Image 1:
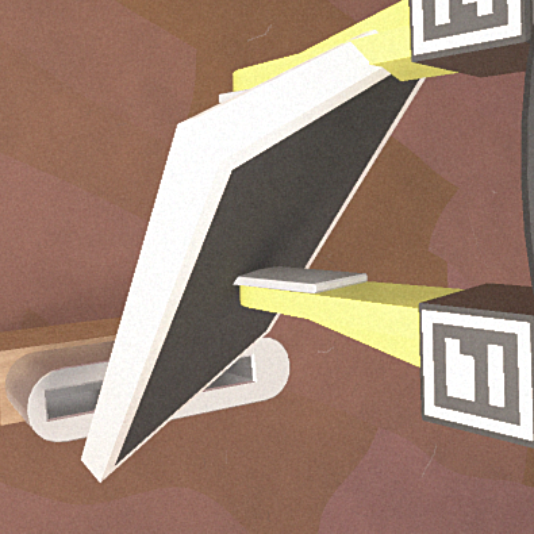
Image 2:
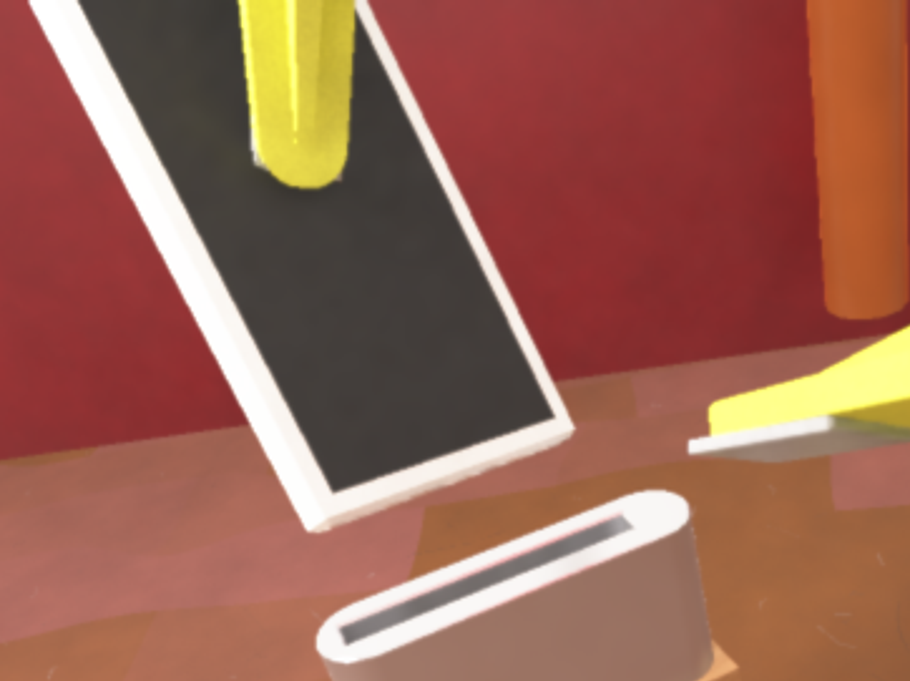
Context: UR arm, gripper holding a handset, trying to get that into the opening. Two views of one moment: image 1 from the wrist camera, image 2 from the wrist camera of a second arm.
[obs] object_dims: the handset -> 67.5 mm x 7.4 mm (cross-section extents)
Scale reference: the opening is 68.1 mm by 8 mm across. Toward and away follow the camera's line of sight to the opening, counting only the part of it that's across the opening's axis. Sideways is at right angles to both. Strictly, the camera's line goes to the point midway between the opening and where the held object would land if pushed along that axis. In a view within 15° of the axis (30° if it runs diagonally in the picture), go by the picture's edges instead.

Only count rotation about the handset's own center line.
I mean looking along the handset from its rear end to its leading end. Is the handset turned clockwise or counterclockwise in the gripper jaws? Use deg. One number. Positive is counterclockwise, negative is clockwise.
31
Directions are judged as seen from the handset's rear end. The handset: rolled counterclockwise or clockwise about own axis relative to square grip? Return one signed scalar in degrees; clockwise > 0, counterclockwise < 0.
-31
